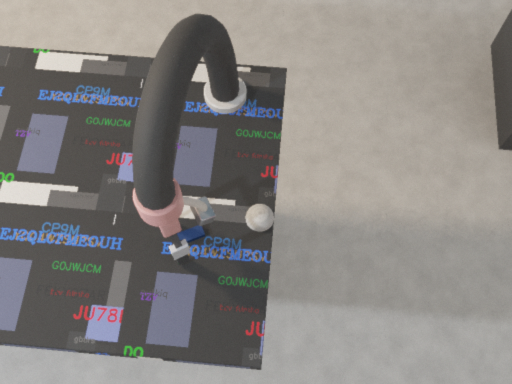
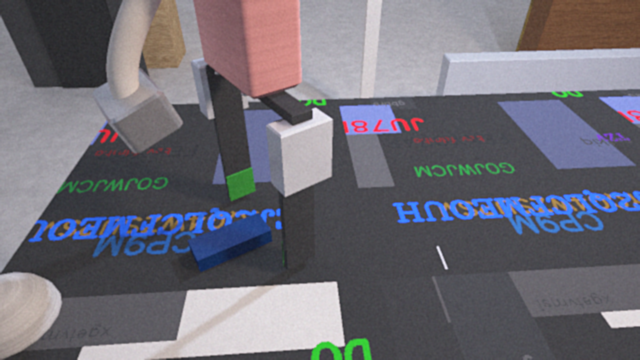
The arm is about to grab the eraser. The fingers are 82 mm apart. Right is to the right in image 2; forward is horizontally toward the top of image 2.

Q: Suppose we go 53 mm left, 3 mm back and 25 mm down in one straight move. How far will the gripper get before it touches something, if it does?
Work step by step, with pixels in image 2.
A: Path of the gripper's tip: (268, 224) to (203, 250)
Height above the table: 5 mm to -21 mm
After 12 mm, a finger hits the table at (218, 205).
Answer: About 12 mm
